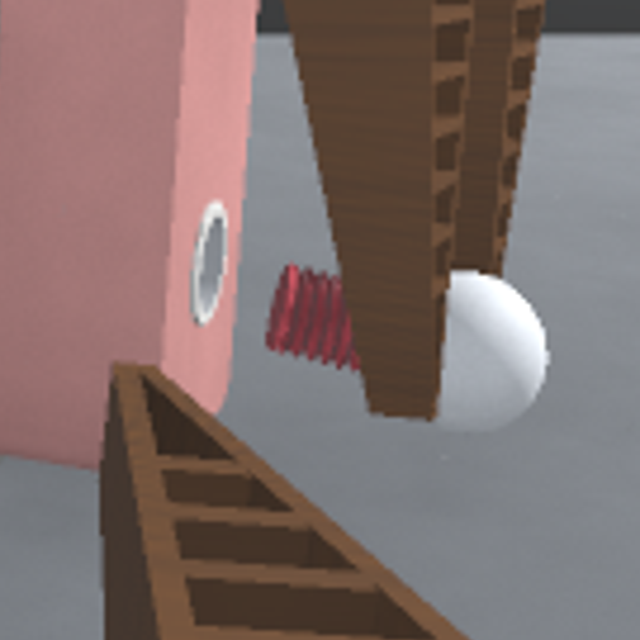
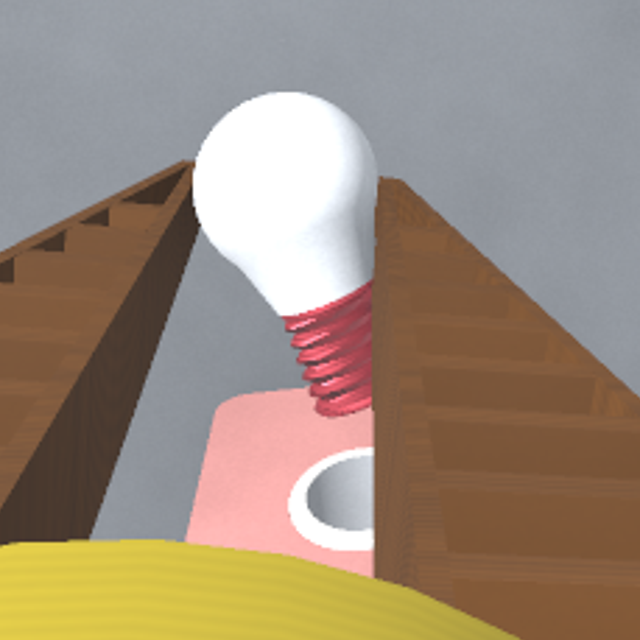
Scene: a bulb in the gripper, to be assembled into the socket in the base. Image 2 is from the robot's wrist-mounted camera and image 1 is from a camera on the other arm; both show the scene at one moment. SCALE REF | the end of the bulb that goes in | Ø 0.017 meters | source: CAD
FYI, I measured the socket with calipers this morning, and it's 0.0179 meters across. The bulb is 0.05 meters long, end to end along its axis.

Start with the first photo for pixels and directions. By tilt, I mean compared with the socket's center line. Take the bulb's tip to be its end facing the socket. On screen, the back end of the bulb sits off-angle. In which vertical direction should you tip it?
Up

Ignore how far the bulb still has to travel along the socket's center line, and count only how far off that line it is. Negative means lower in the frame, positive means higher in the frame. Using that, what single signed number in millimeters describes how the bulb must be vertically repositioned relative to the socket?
+5.9 mm

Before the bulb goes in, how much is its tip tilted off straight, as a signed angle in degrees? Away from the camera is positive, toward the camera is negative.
-20°
